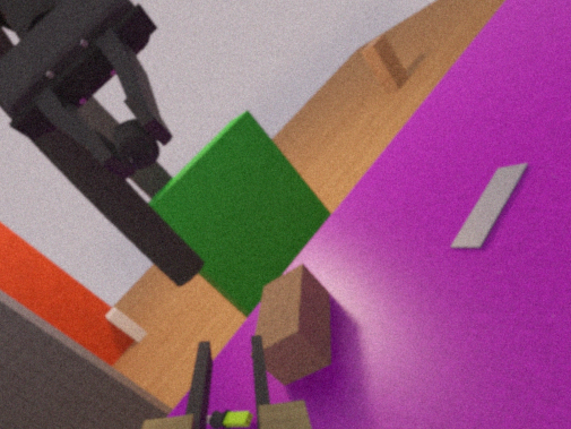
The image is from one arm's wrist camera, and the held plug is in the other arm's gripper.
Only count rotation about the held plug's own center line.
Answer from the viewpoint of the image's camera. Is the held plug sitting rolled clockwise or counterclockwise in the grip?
Clockwise
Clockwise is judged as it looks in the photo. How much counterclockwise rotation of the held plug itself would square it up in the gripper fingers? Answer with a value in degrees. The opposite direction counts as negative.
19
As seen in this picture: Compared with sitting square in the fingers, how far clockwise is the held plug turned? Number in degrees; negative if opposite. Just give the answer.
19
